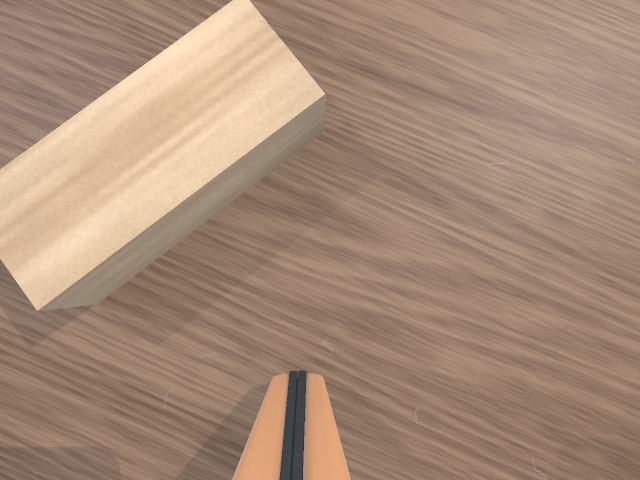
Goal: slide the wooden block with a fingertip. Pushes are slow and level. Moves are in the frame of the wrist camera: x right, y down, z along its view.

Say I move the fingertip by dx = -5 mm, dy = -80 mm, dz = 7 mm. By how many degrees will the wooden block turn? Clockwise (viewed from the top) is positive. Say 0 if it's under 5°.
-29
